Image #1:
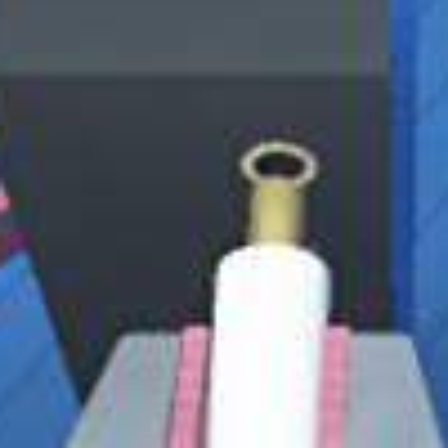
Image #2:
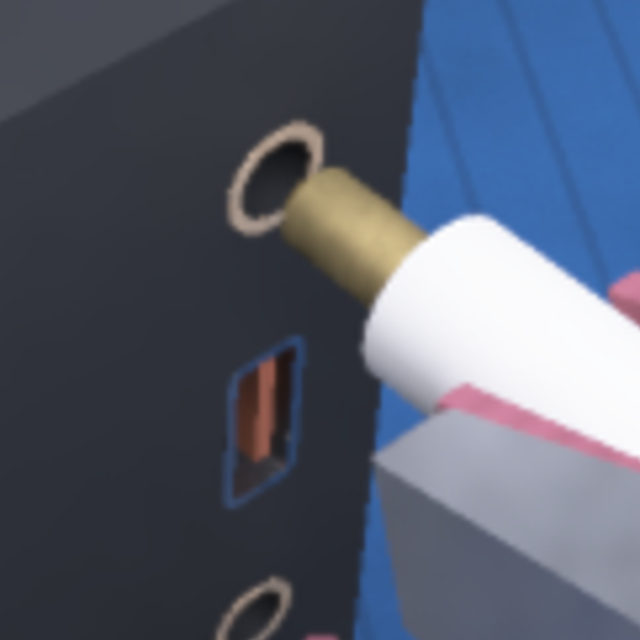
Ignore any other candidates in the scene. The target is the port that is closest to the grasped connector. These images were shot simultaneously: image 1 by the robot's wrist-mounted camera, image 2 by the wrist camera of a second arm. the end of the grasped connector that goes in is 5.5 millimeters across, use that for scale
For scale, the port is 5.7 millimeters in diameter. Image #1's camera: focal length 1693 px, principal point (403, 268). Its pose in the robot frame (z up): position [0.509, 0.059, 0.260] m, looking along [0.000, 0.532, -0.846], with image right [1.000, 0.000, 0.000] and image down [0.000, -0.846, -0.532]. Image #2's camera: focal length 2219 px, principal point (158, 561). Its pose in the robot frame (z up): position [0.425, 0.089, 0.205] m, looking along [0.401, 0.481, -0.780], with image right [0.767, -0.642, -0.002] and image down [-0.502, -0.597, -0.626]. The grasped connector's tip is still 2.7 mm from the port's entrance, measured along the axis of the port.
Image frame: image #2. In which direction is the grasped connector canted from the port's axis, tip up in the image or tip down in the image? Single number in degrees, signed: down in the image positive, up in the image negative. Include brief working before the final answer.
Tip at (306, 200)
20 mm back along its center line: (546, 386)
If it were straight, that would be at (548, 384)
The difference has a component of 2.2 px down in the image
At about 18.12 px/mm, that's 2.2 / 18.12 = 0.1 mm
Its tail end leans asin(0.1 / 20) = 0° that way
Answer: 0
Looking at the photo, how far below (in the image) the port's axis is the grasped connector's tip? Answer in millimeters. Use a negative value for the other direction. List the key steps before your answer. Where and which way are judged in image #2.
Tip at (306, 200), port at (275, 179)
Gap along the axis ≈ 2.7 mm
Pushed straight in, it lands at (276, 177)
Its miss has a component of 1.9 px up in the image
Scale that way ≈ 16.64 px/mm
Offset = 1.9 / 16.64 = 0.1 mm
Answer: -0.1
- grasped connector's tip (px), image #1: (279, 186)
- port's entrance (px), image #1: (279, 166)
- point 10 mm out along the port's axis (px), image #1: (275, 246)
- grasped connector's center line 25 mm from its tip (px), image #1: (267, 400)
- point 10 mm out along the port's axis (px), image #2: (390, 266)
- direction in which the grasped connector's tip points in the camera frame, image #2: [-0.64, -0.60, 0.48]
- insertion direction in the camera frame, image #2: [-0.64, -0.60, 0.48]
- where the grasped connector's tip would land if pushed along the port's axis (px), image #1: (280, 165)
